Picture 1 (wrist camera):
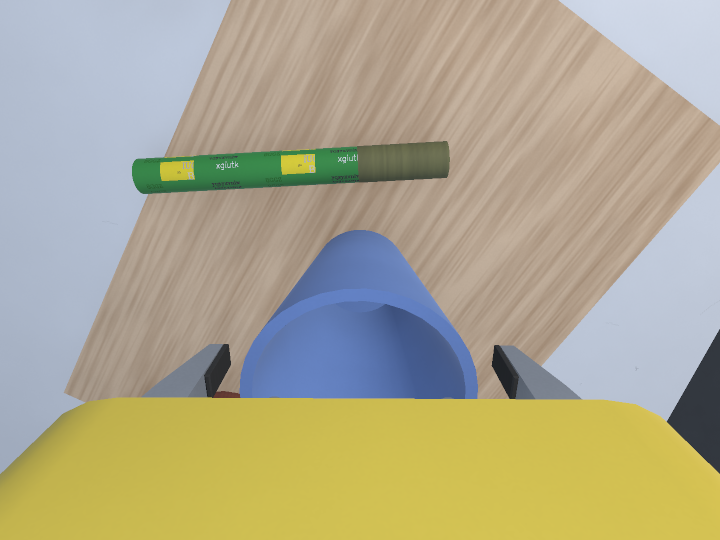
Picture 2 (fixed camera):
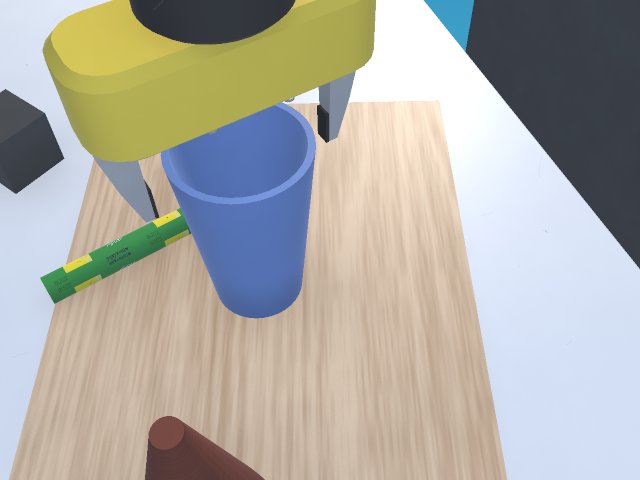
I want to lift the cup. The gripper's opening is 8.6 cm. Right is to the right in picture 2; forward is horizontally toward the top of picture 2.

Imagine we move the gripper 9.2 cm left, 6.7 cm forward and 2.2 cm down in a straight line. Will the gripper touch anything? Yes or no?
No
